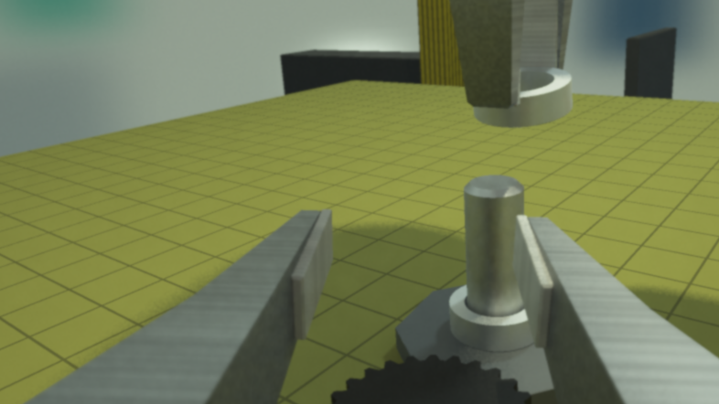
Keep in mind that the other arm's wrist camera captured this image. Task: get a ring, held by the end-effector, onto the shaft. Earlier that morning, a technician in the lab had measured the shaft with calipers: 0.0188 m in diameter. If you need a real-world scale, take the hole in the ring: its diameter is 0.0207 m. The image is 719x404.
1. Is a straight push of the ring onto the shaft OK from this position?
Not yet. Swing the ring's top 4° right and 9° to the far side, pivoting on its lower end. Shift the ring 0.92 cm left and 0.97 cm to the near side. Then slide it straight on.
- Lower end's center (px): [522, 109]
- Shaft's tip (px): [493, 182]
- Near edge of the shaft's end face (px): [493, 189]
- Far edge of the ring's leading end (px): [521, 94]
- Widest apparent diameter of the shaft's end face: 48 px
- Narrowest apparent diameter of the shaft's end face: 14 px
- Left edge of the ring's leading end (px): [474, 114]
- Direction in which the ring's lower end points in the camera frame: [0.14, 0.90, 0.41]
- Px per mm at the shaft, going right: 3.2
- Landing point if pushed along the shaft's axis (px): [522, 172]
